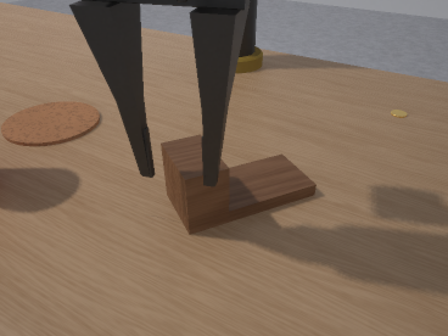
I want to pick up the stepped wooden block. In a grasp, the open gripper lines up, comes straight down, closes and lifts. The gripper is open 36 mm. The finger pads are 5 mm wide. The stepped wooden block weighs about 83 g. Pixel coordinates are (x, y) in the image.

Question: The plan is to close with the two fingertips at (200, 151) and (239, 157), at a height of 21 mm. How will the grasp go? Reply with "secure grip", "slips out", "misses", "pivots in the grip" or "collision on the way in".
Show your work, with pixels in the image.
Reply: Way in: clear.
Between the pads: nothing. They close 10 mm short of it.
Answer: misses
